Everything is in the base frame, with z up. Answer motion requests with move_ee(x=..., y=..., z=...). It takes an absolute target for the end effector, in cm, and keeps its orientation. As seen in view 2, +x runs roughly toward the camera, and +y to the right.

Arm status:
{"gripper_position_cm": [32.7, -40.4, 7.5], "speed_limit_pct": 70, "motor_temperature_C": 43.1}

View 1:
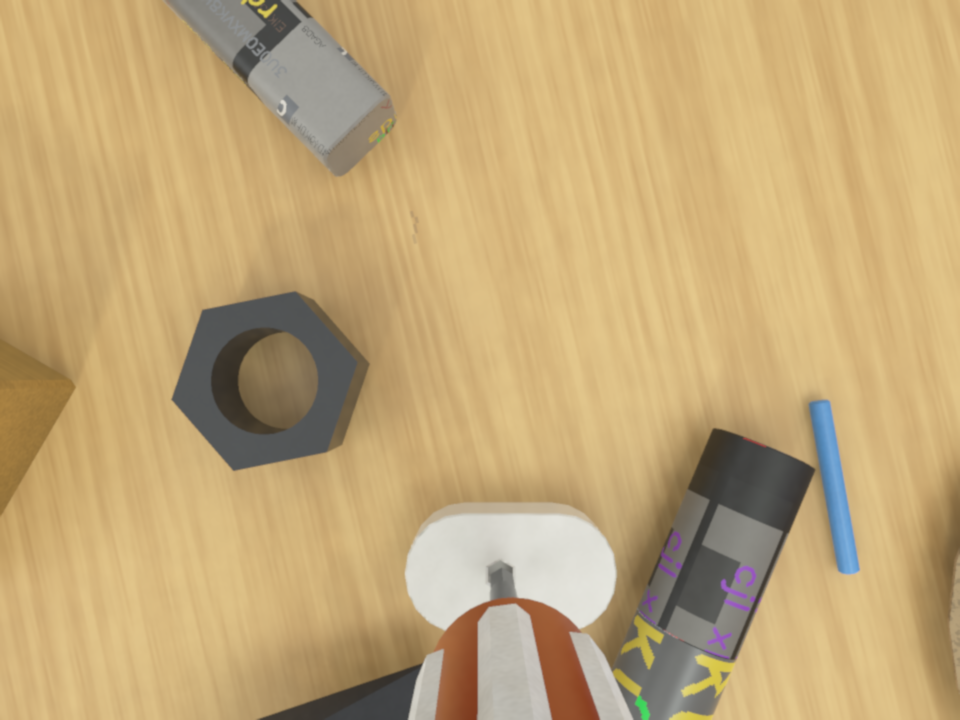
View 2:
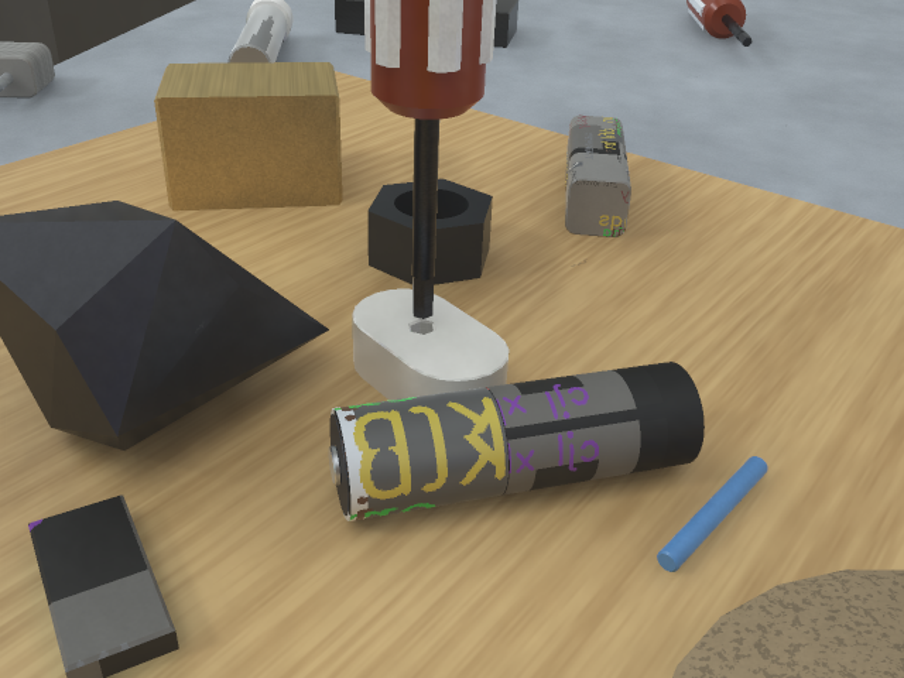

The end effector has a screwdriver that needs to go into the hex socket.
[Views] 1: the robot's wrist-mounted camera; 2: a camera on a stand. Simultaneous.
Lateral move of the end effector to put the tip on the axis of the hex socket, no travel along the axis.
move_ee(x=32.7, y=-40.4, z=7.5)
